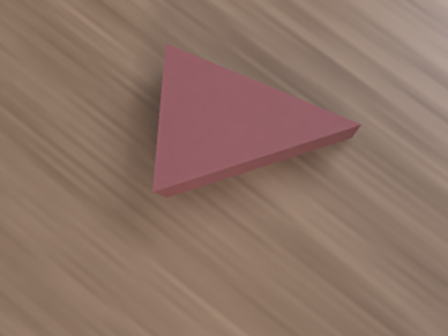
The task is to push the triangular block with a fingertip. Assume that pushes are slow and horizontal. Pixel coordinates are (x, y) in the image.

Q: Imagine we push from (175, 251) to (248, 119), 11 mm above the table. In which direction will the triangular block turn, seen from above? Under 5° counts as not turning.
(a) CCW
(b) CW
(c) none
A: c
